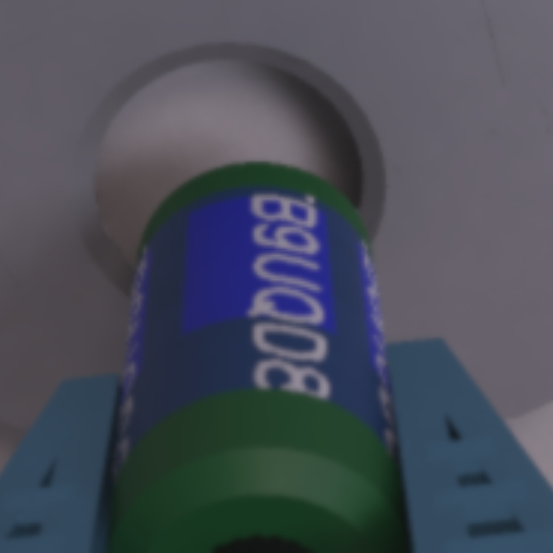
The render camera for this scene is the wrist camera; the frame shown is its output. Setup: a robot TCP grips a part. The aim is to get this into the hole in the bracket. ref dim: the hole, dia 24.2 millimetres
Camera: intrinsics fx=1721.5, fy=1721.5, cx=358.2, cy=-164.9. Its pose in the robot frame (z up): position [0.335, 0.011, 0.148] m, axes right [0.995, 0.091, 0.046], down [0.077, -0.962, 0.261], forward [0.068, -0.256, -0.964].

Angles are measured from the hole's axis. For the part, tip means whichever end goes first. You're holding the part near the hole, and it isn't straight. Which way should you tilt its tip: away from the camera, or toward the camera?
away
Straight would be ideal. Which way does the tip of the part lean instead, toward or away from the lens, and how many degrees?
Toward the lens, 3°
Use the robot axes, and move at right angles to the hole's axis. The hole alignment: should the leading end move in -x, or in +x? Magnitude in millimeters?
-x, 2.7 mm
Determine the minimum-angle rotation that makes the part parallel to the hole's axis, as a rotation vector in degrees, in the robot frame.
[-3, -1, 0]
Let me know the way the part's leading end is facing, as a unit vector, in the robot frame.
[-0.02, 0.06, -1.00]
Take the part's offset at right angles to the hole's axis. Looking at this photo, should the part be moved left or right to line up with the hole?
It should be moved left.
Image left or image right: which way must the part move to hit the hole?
Image left
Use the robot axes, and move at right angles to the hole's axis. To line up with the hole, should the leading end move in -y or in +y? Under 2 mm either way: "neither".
+y
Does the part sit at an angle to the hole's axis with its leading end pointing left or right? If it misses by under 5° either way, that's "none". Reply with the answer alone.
none
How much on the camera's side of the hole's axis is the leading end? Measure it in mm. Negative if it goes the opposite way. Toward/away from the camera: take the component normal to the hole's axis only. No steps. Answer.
-4.5
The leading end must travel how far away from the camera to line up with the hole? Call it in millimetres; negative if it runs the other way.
-4.5
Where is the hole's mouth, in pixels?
(229, 189)
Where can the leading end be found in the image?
(254, 253)
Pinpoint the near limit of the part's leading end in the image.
(258, 170)
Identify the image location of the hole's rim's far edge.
(224, 309)
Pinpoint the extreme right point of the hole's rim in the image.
(363, 193)
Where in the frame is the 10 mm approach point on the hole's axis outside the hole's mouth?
(225, 244)
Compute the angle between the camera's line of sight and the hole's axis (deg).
27°
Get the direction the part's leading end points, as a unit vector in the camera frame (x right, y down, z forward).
[-0.06, -0.32, 0.95]
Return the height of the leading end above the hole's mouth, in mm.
3.3 mm
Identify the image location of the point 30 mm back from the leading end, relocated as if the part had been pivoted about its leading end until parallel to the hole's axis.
(249, 461)
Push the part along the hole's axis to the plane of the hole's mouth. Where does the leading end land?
(255, 235)
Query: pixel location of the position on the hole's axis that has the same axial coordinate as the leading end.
(228, 206)
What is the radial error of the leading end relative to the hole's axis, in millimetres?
5.2 mm
